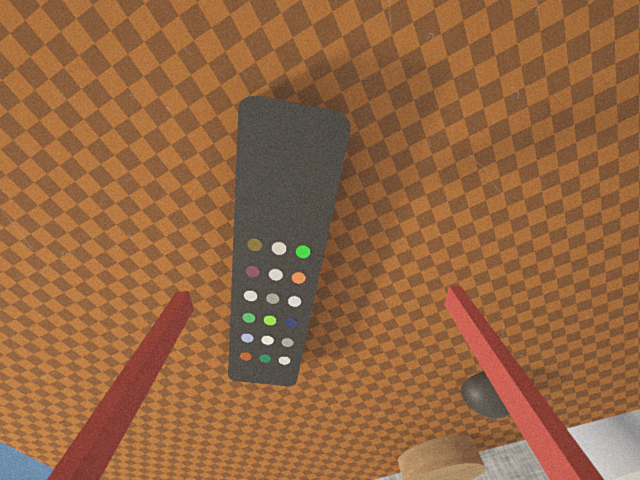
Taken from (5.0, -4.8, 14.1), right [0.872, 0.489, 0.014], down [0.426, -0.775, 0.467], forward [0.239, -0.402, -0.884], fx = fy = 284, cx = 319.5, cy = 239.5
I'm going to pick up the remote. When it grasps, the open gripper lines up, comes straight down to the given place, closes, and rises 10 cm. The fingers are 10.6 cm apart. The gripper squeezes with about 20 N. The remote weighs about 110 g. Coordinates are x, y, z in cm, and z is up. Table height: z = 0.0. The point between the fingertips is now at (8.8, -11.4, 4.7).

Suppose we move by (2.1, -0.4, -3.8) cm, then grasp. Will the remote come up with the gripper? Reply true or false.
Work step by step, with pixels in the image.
Open fingertips: (253, 273) and (441, 269)
Their height above the table: 0.8 cm
Way in: a finger hits the remote at (241, 277).
Answer: false
